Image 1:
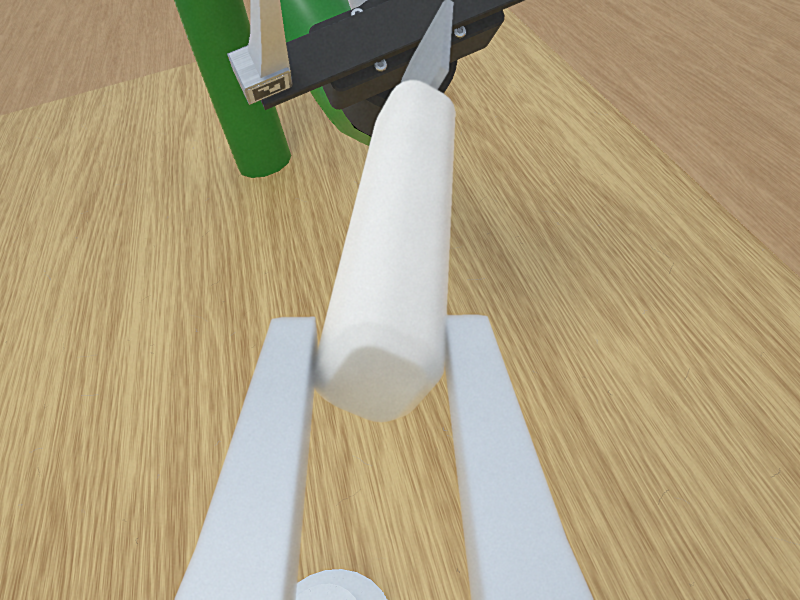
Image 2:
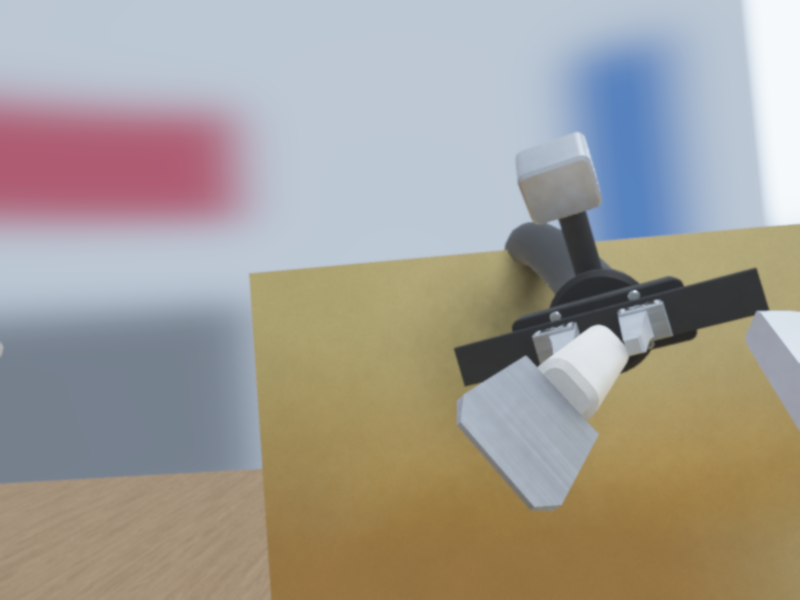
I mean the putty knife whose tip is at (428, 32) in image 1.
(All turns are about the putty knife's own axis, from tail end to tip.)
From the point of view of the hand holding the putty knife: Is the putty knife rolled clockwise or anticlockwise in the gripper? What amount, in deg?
Clockwise, 28 degrees
